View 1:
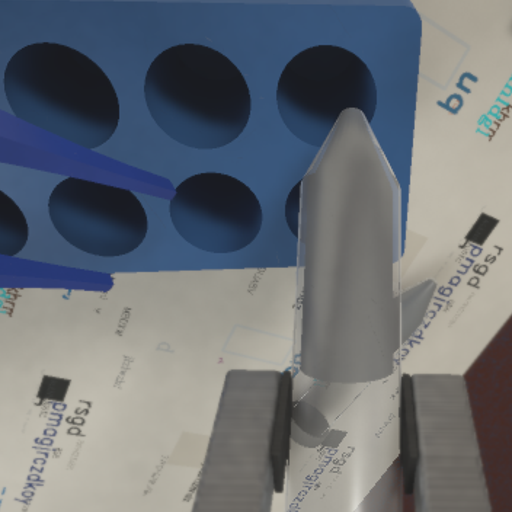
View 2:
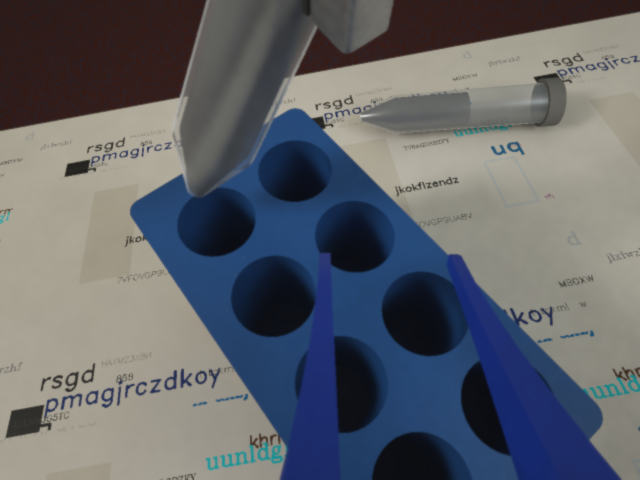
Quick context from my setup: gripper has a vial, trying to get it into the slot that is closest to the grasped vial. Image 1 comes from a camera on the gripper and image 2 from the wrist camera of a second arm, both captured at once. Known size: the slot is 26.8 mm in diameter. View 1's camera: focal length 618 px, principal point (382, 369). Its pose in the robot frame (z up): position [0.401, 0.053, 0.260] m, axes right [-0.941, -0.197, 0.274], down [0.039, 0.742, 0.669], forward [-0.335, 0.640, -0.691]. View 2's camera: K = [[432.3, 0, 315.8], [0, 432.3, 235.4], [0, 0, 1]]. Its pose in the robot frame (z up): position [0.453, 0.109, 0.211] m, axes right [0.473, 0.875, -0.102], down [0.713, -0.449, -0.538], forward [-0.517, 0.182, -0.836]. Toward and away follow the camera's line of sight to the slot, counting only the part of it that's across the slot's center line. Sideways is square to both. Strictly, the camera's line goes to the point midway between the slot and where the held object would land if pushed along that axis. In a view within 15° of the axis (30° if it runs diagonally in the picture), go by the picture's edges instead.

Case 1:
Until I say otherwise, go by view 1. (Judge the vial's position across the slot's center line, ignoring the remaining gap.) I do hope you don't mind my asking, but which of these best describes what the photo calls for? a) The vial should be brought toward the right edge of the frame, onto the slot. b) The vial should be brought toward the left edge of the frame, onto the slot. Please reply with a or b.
b
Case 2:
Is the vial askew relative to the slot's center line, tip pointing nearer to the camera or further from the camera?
Nearer
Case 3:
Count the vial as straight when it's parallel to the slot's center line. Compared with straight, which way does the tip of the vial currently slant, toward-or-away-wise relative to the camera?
Toward the camera
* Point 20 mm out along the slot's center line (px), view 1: (332, 129)
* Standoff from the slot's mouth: 13 mm
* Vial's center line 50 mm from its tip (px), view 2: (248, 53)
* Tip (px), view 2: (196, 190)
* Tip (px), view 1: (352, 116)
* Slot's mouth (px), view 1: (327, 99)
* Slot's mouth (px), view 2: (216, 220)
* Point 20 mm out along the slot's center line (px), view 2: (202, 189)
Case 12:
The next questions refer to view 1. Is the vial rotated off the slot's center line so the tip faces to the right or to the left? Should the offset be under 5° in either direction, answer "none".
Right
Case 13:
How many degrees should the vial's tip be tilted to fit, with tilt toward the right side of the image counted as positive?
-10°
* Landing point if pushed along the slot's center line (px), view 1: (347, 96)
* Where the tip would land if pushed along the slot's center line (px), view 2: (206, 210)
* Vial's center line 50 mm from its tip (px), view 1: (348, 298)
